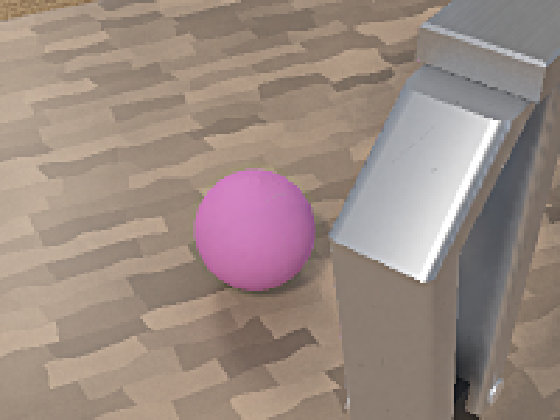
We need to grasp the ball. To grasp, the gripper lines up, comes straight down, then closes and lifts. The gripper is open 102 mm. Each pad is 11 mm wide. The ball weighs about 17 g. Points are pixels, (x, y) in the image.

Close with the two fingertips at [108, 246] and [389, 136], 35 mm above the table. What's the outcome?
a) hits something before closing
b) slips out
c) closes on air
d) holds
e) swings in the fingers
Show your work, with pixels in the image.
Way in: clear.
The fingers overlap it by 3 mm from their tips.
They meet a corner or a slope.
That's too steep for friction to hold.
Answer: b
